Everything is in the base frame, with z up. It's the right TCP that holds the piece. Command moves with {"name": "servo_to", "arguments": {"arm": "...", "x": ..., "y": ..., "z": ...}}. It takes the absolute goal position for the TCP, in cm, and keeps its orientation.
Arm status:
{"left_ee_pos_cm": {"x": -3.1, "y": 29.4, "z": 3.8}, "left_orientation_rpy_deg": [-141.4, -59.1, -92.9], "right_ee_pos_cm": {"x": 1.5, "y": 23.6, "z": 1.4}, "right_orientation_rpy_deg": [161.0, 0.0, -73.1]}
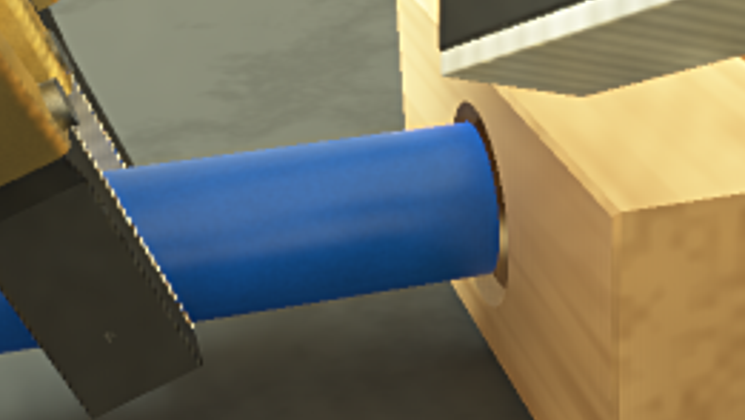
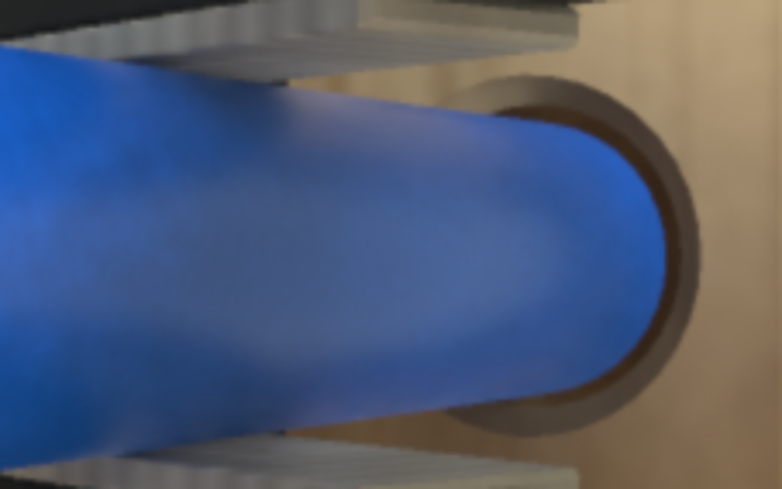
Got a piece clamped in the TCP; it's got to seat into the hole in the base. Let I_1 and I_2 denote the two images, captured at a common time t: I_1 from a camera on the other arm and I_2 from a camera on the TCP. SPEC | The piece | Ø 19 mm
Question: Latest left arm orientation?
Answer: [-141.4, -59.1, -92.9]
